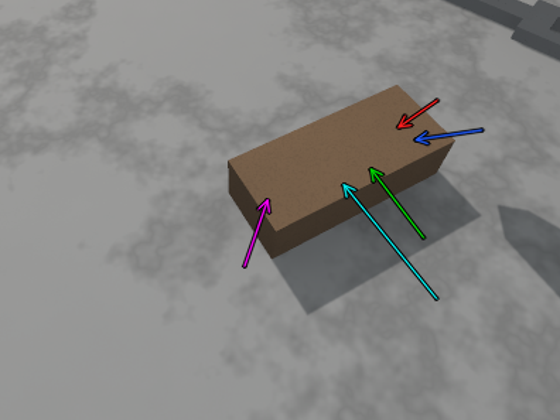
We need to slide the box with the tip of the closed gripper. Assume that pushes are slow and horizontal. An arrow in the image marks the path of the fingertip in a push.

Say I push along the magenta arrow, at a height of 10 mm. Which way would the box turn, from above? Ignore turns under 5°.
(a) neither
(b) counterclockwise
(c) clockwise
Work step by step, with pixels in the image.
The push goes from [244, 266] to [267, 200].
In the image, it goes mostly up.
The center of mass is at [337, 167]. Projected to the push's height, it's at [336, 171].
The push's line passes left of the center of mass.
Pushing up, left of the center of mass, turns it clockwise.
Answer: c
